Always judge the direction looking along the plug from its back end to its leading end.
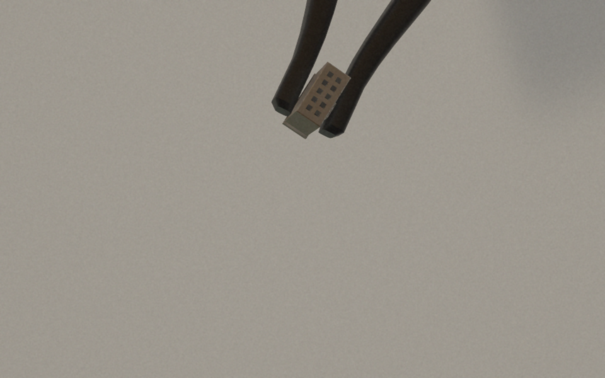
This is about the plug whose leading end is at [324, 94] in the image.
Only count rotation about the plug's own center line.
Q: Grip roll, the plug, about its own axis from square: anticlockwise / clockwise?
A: Anticlockwise
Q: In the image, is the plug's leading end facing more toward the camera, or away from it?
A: Toward
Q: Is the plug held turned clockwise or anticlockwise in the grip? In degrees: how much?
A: 7° anticlockwise
